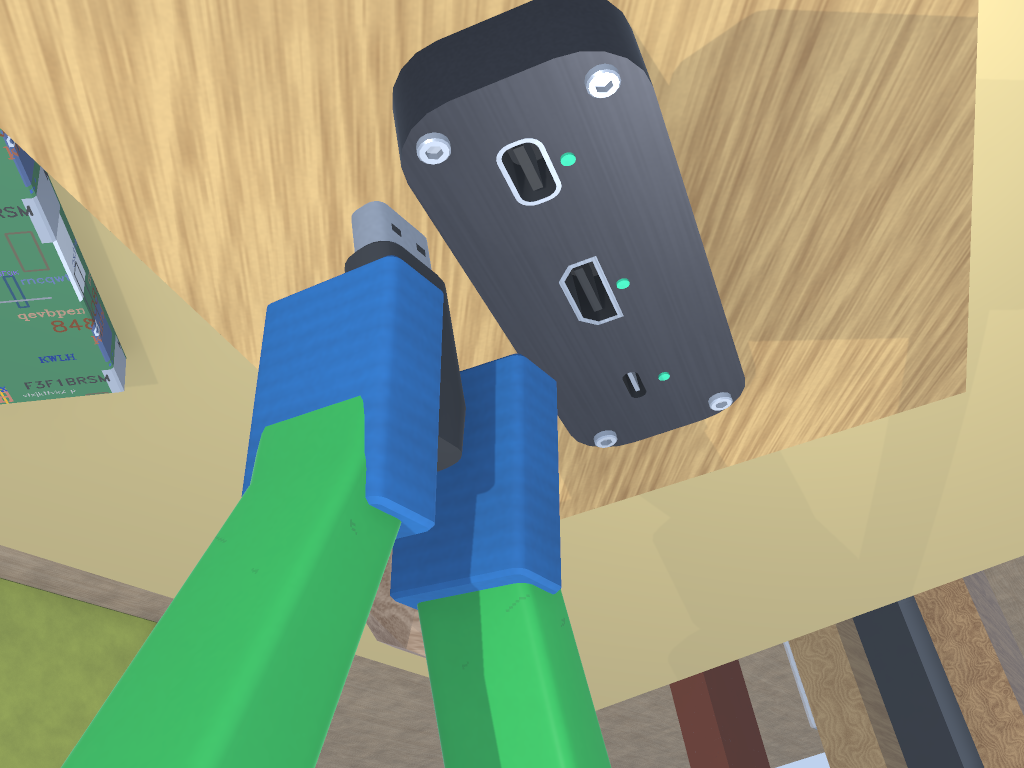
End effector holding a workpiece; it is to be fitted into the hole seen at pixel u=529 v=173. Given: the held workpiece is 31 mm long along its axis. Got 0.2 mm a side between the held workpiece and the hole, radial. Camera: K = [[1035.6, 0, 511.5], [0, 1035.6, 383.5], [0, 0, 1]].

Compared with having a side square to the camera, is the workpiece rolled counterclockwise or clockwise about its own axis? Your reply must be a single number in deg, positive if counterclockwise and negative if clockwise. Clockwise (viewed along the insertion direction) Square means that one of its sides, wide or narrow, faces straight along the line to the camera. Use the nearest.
+34

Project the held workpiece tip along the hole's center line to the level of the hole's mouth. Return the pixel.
(379, 152)

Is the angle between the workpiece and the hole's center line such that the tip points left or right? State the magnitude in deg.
0°

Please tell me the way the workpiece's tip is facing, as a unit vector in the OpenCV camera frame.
[-0.16, -0.81, 0.56]

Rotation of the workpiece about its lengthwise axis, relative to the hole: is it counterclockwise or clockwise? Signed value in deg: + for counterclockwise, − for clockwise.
+13

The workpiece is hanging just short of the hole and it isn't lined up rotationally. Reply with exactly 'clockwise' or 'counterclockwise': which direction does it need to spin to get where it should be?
clockwise

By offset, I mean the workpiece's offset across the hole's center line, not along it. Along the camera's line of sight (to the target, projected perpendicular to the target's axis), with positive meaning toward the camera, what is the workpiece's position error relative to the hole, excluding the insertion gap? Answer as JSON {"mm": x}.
{"mm": 8.2}

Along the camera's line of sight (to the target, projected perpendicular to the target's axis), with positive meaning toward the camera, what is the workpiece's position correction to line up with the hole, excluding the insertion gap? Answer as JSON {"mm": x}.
{"mm": -8.2}

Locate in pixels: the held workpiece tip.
(389, 228)

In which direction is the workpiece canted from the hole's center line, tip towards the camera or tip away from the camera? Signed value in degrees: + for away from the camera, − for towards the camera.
0

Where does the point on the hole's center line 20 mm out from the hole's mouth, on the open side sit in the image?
(558, 288)
